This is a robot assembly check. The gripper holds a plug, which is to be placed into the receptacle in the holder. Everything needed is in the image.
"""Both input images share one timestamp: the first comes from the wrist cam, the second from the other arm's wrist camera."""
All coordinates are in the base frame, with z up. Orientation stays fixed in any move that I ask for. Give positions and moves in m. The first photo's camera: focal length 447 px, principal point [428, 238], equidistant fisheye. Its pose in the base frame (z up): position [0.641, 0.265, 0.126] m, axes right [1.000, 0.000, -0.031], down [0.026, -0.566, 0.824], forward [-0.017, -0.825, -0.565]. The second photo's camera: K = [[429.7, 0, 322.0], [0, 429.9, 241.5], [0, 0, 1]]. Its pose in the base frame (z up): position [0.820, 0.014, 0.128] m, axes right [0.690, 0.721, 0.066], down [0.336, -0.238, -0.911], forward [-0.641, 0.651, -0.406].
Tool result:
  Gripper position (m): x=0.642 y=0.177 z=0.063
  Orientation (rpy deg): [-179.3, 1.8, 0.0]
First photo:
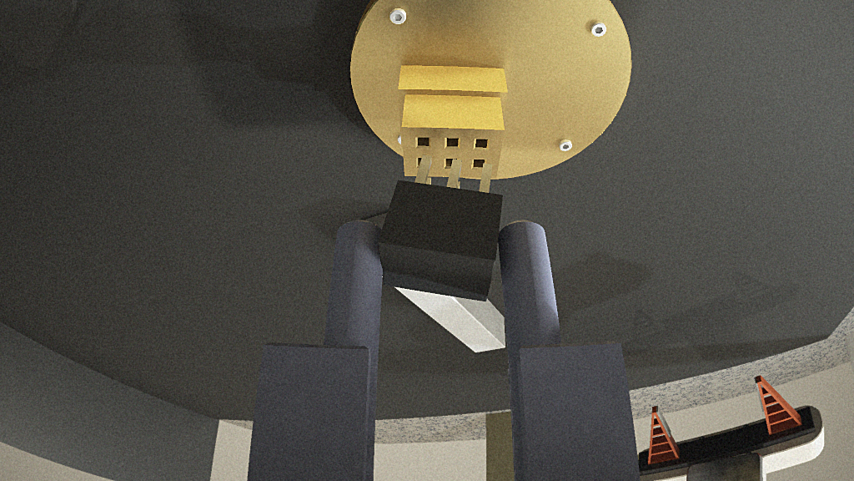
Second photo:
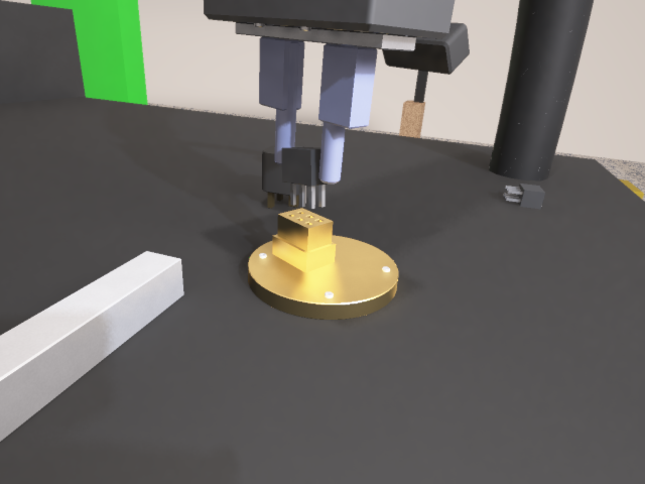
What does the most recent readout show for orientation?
[-179.3, 1.8, 0.0]
